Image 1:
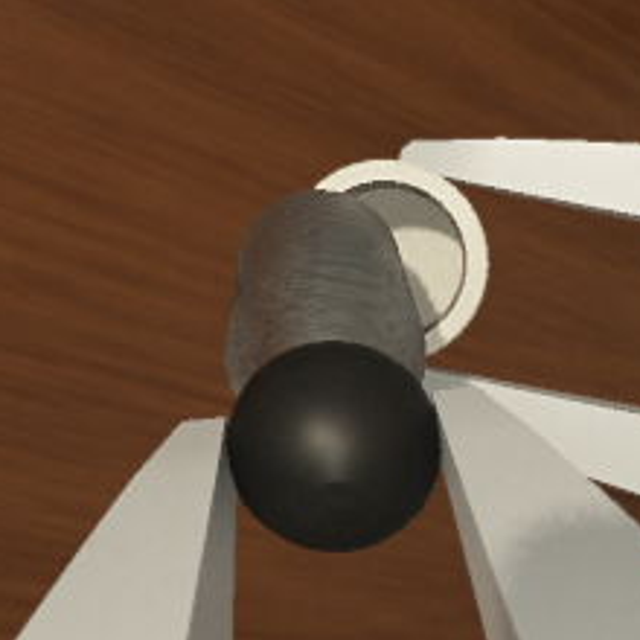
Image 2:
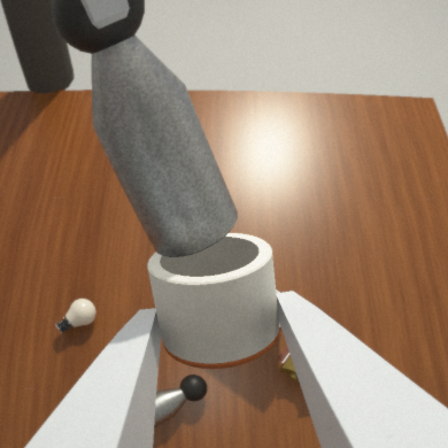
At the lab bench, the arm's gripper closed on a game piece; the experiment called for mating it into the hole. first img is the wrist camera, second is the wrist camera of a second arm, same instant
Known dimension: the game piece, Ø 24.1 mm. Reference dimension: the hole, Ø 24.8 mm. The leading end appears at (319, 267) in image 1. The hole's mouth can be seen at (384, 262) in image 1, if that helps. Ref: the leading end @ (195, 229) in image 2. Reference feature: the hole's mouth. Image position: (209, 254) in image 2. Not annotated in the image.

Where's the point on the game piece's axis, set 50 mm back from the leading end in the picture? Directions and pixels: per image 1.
(330, 402)

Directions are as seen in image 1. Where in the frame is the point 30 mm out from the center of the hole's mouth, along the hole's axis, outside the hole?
(378, 261)

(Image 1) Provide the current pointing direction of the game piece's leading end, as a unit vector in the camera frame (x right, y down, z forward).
[-0.15, -0.12, 0.98]

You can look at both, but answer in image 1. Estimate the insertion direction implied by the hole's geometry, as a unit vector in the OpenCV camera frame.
[-0.05, 0.18, 0.98]

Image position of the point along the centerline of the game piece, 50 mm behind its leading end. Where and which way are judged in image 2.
(116, 51)

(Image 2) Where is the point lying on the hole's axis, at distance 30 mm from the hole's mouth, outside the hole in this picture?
(194, 134)

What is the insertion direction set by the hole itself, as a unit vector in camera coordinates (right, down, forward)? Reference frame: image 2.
[0.08, 0.98, 0.20]

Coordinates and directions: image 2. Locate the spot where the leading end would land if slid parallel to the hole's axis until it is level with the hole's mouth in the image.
(197, 242)

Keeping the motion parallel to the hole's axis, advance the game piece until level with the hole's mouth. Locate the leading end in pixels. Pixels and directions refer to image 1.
(321, 267)

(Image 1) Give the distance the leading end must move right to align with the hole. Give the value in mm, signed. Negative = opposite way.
10

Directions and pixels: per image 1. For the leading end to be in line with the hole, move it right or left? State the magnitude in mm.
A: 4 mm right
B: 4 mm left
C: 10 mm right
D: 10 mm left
C

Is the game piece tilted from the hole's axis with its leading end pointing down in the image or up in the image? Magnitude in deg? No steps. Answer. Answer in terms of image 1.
up, 17 degrees

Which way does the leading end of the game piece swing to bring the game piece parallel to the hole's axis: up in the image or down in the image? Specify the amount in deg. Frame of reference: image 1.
down, 17 degrees

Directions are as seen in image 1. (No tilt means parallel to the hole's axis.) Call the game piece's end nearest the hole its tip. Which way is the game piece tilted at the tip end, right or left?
Left

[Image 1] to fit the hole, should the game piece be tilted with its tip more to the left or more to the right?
right

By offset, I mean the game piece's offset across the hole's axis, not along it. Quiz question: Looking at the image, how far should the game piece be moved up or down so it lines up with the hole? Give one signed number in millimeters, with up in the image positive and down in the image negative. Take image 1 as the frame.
+1 mm

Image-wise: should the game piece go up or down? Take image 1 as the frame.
Up
